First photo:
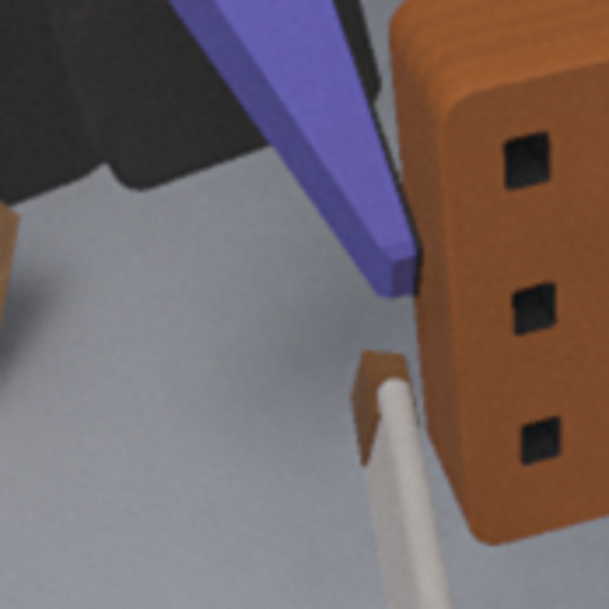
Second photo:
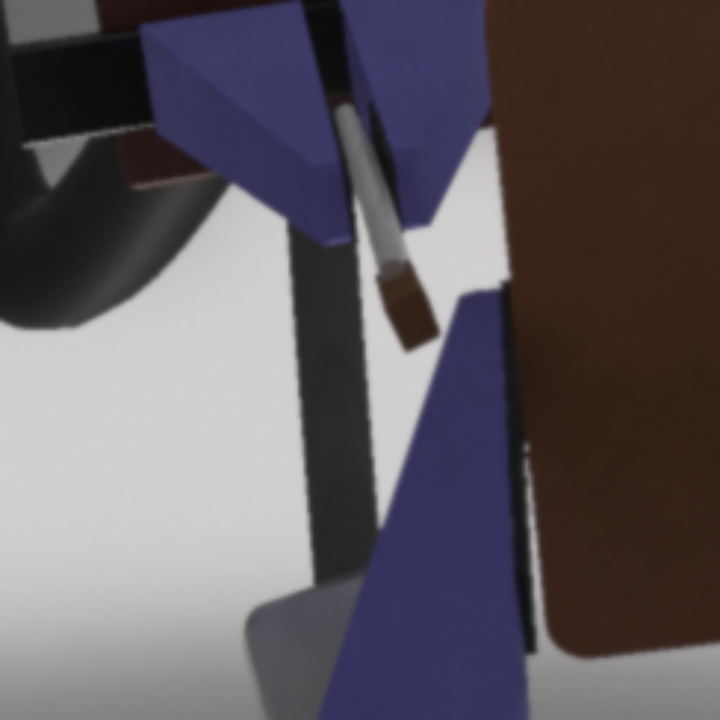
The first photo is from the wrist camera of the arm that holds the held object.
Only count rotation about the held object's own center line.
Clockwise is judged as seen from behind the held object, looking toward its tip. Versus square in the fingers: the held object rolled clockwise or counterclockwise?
clockwise
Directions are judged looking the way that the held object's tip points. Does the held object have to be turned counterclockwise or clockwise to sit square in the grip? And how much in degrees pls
17 degrees counterclockwise
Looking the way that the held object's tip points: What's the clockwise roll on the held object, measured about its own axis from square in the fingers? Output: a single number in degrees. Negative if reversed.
+17
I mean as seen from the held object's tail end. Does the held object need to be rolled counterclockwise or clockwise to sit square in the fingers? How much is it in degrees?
17 degrees counterclockwise
